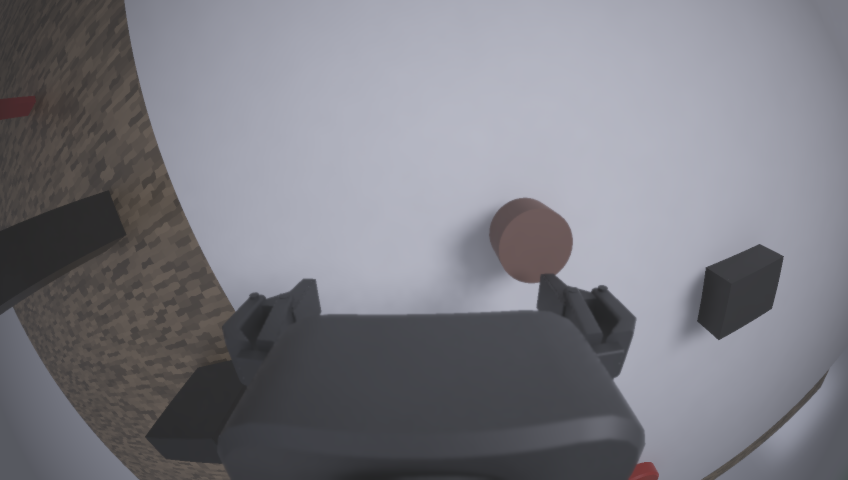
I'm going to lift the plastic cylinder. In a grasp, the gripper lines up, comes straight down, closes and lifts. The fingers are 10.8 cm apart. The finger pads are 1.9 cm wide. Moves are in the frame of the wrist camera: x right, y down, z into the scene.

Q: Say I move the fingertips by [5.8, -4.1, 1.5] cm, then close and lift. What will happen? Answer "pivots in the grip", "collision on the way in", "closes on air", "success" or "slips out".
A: success

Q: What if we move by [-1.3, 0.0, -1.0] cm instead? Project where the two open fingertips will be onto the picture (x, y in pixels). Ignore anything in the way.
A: [287, 297] and [519, 295]

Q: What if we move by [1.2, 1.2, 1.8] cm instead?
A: [350, 312] and [546, 306]

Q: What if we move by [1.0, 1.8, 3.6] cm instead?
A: [354, 315] and [532, 310]
